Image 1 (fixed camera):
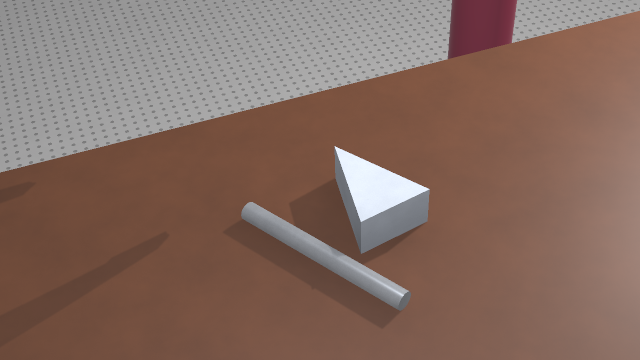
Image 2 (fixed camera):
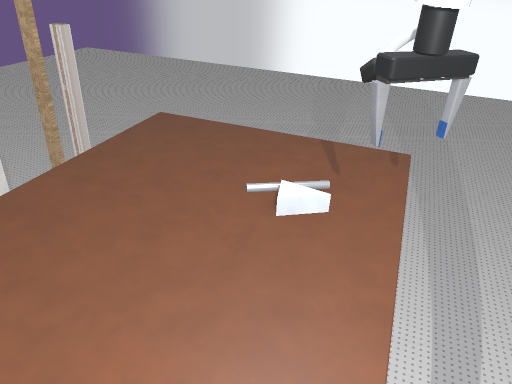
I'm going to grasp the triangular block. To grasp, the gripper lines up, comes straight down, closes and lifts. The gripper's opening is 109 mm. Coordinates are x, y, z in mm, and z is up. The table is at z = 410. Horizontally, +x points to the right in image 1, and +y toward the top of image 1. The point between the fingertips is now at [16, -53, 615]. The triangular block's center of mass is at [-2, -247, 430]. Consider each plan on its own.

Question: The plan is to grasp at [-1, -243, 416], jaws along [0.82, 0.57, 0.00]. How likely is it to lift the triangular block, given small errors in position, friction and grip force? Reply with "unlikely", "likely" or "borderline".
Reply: likely

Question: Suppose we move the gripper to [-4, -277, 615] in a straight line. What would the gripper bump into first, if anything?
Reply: Nothing

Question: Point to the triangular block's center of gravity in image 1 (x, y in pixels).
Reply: [374, 200]

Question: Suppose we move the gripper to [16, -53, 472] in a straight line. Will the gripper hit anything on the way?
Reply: No

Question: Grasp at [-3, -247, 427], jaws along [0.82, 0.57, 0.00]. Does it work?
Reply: Yes.

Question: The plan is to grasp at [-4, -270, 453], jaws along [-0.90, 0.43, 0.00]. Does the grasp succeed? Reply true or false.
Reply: false

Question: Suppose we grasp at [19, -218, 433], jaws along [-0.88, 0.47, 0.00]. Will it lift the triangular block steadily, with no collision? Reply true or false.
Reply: false

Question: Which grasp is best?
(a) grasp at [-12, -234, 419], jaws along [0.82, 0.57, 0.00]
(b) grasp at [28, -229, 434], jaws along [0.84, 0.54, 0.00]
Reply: (a)
